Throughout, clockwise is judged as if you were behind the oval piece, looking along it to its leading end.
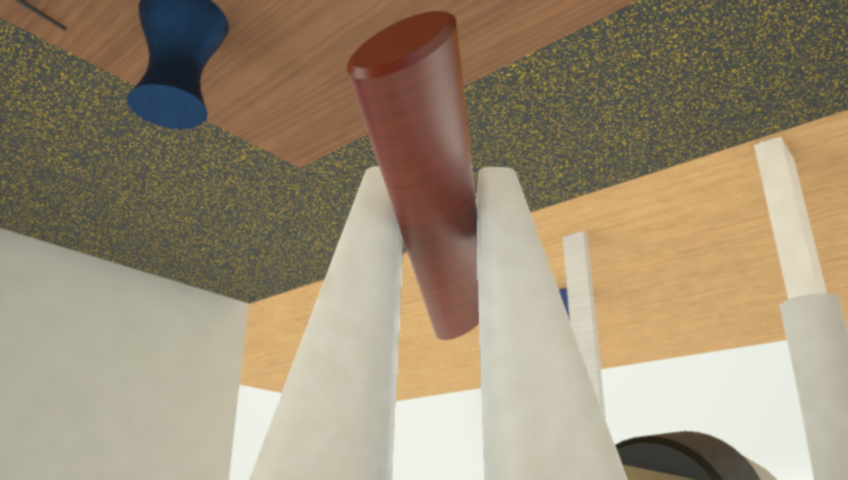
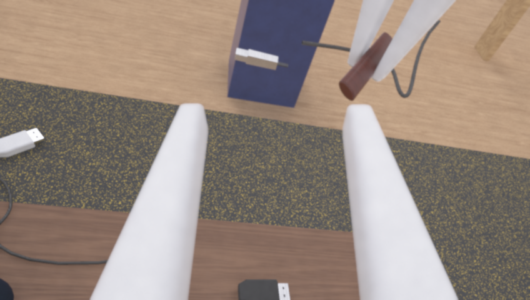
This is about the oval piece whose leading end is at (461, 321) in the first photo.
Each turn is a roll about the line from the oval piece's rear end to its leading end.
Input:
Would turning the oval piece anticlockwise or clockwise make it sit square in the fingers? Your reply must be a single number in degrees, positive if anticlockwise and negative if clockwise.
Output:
-32
